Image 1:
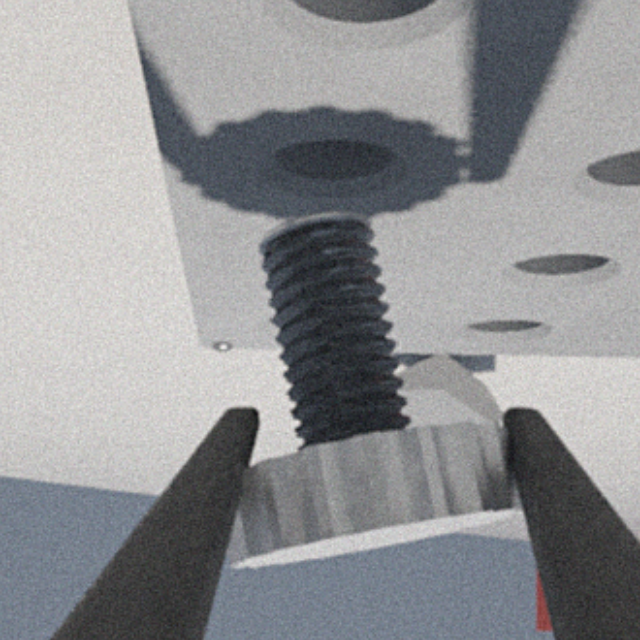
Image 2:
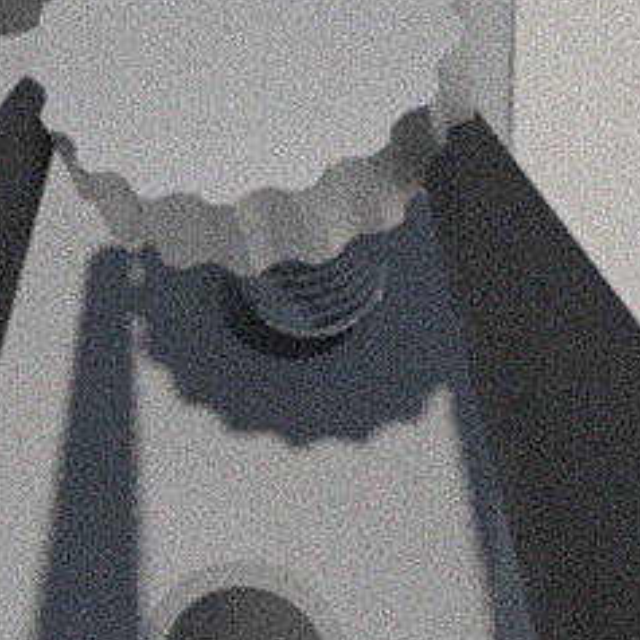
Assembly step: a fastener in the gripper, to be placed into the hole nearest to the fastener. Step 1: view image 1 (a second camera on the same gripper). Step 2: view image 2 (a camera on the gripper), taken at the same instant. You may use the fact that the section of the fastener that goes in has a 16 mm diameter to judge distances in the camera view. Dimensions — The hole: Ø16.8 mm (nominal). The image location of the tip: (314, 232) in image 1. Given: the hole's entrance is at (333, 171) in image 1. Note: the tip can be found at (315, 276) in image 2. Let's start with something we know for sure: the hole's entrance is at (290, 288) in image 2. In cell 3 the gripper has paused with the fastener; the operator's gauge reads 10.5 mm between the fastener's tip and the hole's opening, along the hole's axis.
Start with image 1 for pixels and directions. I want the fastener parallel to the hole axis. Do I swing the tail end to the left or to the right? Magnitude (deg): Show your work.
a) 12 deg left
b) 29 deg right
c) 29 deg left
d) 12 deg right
Tip at (314, 232)
30 mm back along its center line: (357, 449)
If it were straight, that would be at (310, 454)
The difference has a component of 46.7 px to the right
At about 7.62 px/mm, that's 46.7 / 7.62 = 6.1 mm
Its tail end leans asin(6.1 / 30) = 12° that way, so its tip points to the left
So: a
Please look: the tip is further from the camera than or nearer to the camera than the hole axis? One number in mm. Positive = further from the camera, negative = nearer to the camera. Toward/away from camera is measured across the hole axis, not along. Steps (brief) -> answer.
Image 1: tip at (314, 232), hole at (333, 171)
Image 2: tip at (315, 276), hole at (290, 288)
Let g be the gap along the axis, d the offset away from image 1's camera, and s the offset to the right in image 1
s ≈ -2.5 mm
In image 1 it looks 7.9 mm out along the axis: 0.93 g + 0.37 d = 7.9
In image 2 it looks 1.5 mm out along the axis: 0.53 g + 0.85 d - 0.01 s = 1.5
Solving: g = 10.4 mm, d = -4.7 mm
So: -4.7
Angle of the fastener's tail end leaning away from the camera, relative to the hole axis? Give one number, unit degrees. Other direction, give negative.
-1
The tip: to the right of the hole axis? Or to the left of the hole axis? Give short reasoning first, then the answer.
Tip at (314, 232), hole at (333, 171)
Gap along the axis ≈ 10.5 mm
Pushed straight in, it lands at (315, 157)
Its miss has a component of 18.3 px to the left
Scale that way ≈ 7.29 px/mm
Offset = 18.3 / 7.29 = 2.5 mm
So: Left
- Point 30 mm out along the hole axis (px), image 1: (330, 382)
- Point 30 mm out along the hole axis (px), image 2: (301, 130)
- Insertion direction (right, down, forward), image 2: [0.09, 0.58, 0.81]
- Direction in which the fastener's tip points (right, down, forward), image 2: [0.29, 0.56, 0.77]
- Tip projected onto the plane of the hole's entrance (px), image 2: (310, 325)
